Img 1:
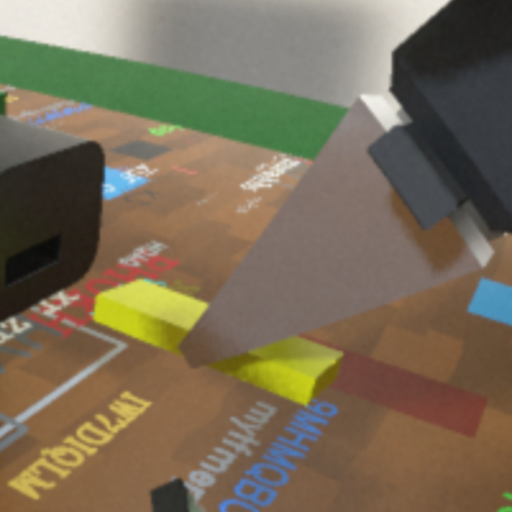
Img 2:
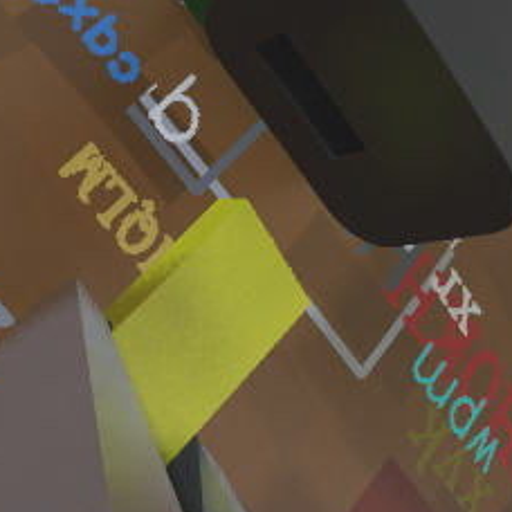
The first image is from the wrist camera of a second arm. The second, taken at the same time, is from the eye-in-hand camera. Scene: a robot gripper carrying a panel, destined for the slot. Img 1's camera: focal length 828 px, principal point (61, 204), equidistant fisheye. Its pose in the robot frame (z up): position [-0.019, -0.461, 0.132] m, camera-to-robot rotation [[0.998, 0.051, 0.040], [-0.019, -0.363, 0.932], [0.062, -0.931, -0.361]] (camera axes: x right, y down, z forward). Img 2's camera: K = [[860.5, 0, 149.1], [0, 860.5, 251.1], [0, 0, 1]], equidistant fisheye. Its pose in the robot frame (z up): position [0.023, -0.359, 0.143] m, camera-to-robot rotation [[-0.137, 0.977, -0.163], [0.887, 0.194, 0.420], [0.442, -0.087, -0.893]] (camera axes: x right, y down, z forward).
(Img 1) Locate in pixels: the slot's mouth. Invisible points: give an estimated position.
(34, 259)
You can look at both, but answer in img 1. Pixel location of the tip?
(116, 298)
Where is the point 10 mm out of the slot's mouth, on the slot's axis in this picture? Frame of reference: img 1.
(71, 274)
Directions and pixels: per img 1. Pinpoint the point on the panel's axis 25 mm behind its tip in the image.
(214, 336)
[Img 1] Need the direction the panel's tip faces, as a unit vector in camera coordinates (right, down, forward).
[-0.79, -0.27, 0.55]
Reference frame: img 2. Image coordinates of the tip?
(266, 250)
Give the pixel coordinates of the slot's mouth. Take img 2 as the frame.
(309, 97)
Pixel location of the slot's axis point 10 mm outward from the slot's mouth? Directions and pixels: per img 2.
(263, 142)
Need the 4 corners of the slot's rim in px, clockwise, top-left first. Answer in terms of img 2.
(253, 46), (282, 31), (366, 150), (334, 159)
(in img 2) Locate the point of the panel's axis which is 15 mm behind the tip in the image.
(195, 326)
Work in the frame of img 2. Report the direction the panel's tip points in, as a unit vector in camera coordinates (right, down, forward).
[0.66, -0.64, 0.39]
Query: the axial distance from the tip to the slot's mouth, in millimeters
13.5
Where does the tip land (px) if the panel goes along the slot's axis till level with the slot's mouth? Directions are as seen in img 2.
(322, 189)
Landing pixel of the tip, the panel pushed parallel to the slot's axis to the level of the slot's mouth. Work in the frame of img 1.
(68, 279)
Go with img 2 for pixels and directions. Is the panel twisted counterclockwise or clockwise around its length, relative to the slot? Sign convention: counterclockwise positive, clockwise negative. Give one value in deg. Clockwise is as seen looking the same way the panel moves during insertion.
-9
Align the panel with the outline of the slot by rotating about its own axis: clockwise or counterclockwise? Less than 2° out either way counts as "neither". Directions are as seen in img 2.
Counterclockwise
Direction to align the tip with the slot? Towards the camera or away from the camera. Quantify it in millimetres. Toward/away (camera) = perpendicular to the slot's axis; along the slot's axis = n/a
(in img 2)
13.3 mm towards
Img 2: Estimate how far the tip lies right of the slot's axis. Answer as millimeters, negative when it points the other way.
9.9
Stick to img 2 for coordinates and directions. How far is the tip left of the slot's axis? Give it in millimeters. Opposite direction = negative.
-9.9
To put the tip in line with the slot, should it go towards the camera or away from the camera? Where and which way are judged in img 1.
Towards
